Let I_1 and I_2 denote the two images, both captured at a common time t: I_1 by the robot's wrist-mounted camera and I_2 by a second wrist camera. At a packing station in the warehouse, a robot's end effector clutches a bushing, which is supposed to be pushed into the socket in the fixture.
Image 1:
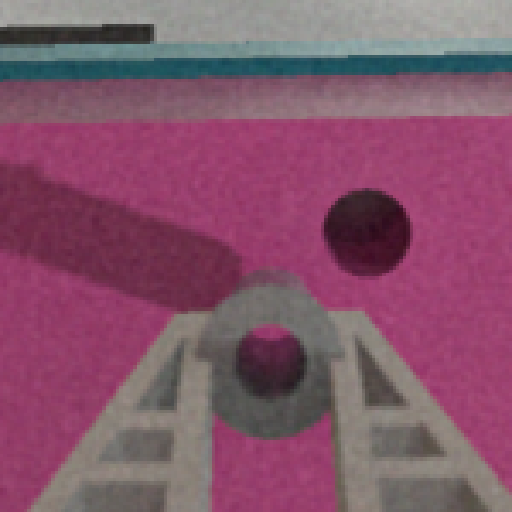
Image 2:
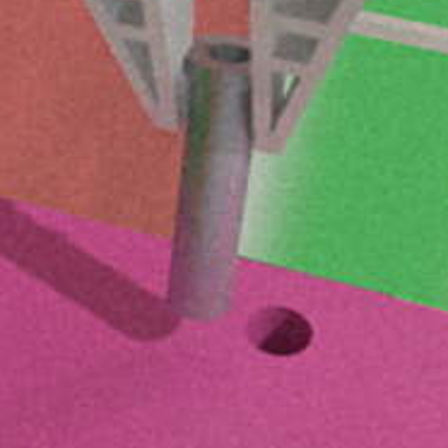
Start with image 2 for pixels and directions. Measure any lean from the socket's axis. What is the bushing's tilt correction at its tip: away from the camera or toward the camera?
The tip needs 8° away from the camera.

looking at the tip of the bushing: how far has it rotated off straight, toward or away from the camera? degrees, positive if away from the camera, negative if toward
-8°

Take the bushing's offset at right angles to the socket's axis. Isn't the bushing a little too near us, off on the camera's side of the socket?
Yes

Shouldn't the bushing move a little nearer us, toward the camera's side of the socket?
No

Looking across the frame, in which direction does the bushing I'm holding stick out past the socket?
To the left.

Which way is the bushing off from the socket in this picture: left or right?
left
